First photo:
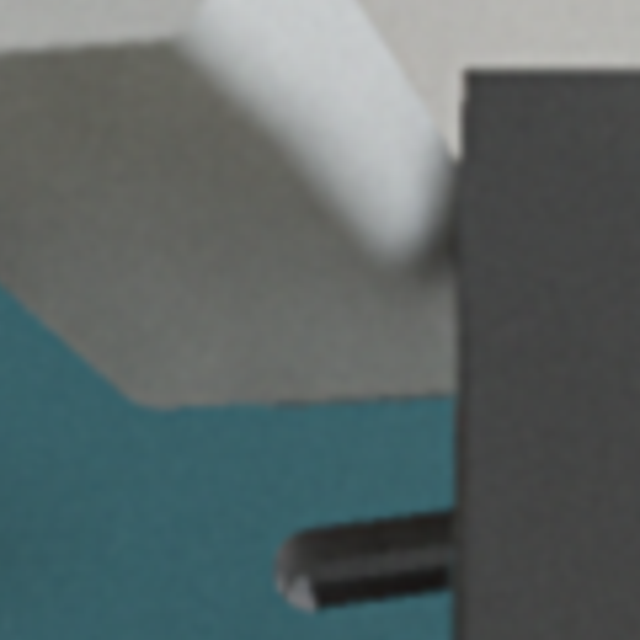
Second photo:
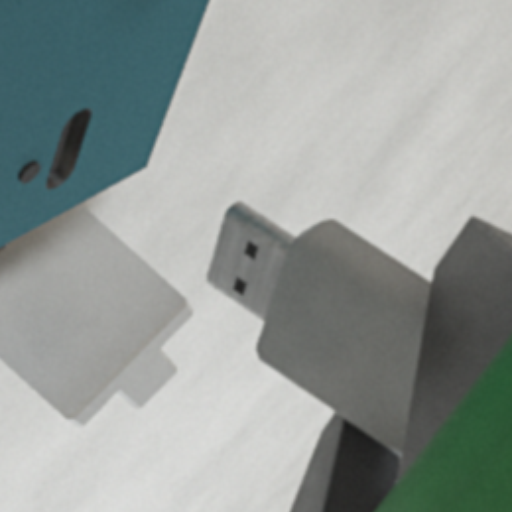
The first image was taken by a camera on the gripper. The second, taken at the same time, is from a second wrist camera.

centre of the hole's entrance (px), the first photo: (394, 557)
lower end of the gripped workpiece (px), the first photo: (363, 370)
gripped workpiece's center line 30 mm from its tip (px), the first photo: (107, 75)
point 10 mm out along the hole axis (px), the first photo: (384, 494)
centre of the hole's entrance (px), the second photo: (68, 149)
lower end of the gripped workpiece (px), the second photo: (222, 241)
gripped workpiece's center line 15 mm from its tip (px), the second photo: (371, 340)
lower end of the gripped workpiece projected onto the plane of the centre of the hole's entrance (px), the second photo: (100, 132)
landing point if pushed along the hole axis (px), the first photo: (377, 466)

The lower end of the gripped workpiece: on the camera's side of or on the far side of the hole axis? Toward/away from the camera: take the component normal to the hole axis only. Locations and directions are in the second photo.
far side

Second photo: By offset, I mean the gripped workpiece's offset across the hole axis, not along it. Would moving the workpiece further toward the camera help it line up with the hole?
Yes

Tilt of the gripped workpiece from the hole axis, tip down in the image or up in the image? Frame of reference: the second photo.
down

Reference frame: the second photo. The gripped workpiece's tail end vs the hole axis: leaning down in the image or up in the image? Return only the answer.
up

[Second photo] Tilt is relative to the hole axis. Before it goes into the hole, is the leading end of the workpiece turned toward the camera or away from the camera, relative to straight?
away

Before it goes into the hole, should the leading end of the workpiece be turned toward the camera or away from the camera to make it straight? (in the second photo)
toward

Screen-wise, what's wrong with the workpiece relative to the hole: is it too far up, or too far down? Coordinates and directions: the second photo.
It's too far up on the screen.

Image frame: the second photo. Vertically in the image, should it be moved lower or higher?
Lower

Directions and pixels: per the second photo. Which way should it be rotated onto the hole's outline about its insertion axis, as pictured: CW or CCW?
CCW

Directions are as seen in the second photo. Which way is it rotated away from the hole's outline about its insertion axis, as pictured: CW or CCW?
CW

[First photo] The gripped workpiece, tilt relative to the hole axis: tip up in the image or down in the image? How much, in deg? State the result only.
0°
